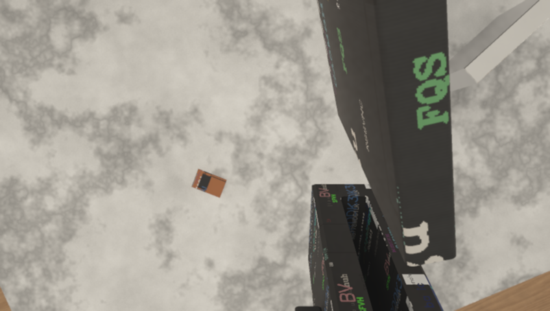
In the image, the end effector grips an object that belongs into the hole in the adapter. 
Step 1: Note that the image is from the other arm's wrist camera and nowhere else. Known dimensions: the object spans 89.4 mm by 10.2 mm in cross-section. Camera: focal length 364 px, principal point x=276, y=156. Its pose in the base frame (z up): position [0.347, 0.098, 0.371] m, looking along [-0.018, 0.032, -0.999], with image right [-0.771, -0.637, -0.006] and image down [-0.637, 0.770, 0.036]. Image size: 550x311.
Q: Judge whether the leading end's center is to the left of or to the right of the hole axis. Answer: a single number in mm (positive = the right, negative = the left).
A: -7

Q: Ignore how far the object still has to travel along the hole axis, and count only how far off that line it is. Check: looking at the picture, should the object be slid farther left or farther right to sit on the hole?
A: Farther right

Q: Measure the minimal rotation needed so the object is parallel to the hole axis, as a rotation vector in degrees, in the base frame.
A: [4, -4, -13]

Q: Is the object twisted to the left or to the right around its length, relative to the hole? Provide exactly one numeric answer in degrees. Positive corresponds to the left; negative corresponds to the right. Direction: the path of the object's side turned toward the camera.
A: 0

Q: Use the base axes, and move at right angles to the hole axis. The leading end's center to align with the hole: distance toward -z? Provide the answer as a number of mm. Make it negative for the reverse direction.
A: -17

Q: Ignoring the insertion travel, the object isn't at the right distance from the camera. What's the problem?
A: It's too far from the camera.

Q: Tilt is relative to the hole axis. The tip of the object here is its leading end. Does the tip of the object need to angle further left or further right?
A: Further left

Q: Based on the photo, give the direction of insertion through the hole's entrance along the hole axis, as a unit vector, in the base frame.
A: [-0.58, 0.70, -0.42]
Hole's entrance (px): x=381, y=278
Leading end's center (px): x=376, y=161
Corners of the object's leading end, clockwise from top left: x=338, y=114, x=361, y=109, x=456, y=259, x=408, y=268
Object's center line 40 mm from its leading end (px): x=357, y=29
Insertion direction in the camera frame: [0.00, 0.89, 0.45]
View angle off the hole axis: 47°
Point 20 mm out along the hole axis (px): x=391, y=224
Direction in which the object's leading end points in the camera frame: [0.24, 0.87, 0.44]
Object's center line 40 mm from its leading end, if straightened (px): x=395, y=24
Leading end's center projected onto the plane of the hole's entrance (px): x=365, y=238
